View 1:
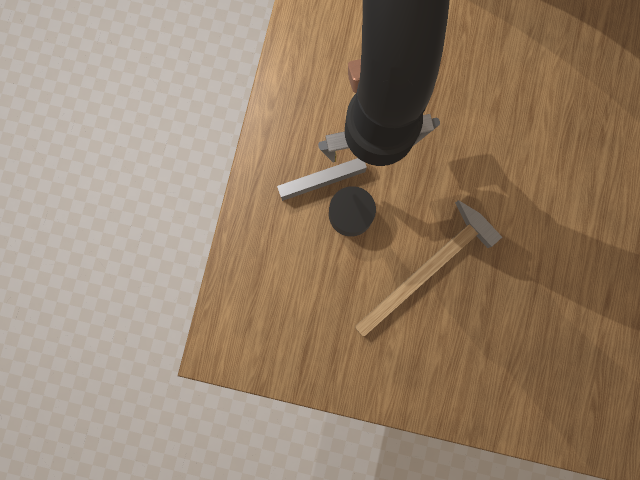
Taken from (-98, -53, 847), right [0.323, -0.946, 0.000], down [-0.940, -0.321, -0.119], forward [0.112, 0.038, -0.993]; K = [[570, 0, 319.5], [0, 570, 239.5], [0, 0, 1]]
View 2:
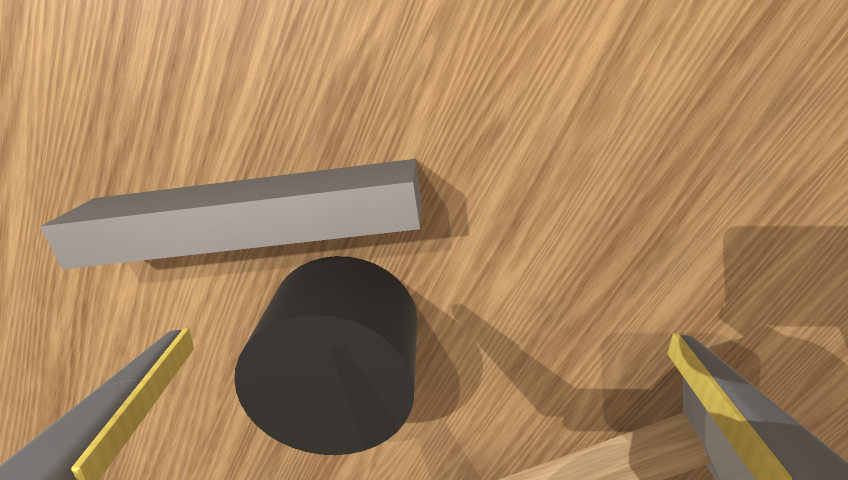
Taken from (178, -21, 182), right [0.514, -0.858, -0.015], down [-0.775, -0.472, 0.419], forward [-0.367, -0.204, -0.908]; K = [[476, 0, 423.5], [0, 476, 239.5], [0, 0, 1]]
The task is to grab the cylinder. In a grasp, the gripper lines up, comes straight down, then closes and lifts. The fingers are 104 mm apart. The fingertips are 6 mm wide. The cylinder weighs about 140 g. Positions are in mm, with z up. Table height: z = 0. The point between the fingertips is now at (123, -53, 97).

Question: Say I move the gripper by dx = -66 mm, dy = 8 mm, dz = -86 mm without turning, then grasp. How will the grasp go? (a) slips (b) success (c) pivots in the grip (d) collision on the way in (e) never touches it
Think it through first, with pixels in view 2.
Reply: Open fingertips: (215, 316) and (457, 318)
Their height above the table: 12 mm
Way in: clear.
The fingers overlap it by 34 mm from their tips.
Width at the pads: 64 mm
Once gripped, the pads press on it about 15° from head-on.
Weight: about 140 g
Center of mass: (335, 352), 10 mm horizontally from the middle of where it's gripped
The pads can hold that.
Answer: b

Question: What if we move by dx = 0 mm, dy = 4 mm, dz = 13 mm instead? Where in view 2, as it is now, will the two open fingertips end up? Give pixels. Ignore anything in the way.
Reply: (141, 369) and (683, 375)

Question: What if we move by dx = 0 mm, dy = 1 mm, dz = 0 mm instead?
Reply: (189, 336) and (666, 341)
